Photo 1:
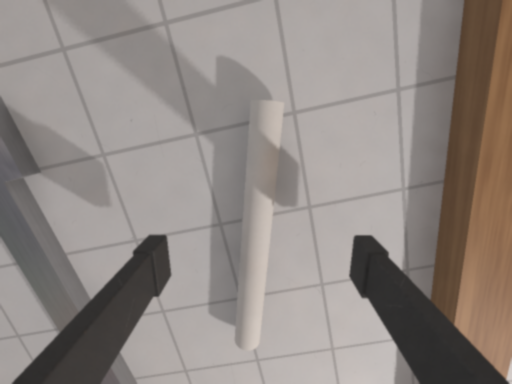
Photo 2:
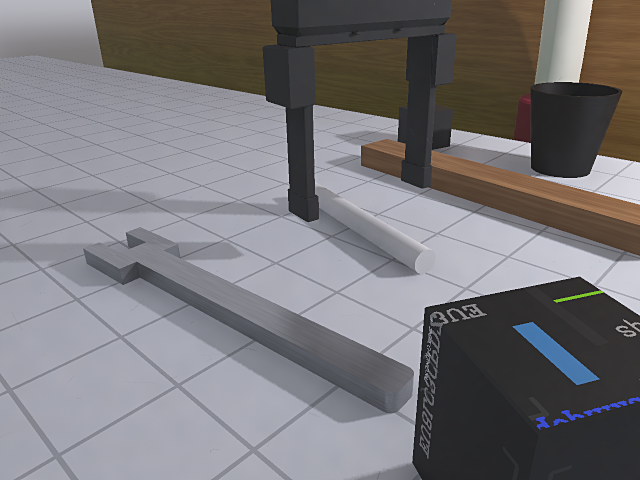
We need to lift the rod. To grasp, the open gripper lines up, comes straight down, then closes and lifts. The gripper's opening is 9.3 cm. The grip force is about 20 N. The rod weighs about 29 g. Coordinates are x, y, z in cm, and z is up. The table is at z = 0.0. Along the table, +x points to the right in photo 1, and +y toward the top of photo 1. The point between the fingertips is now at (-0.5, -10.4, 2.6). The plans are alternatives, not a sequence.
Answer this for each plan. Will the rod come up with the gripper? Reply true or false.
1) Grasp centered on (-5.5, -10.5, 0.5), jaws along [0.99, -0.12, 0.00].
false
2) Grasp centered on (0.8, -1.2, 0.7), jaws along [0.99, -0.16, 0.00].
false
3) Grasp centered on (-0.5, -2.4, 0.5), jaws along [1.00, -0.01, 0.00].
true
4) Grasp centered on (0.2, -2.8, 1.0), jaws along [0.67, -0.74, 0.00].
false
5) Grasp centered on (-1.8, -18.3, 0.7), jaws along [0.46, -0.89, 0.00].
false
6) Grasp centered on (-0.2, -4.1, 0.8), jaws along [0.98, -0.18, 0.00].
true
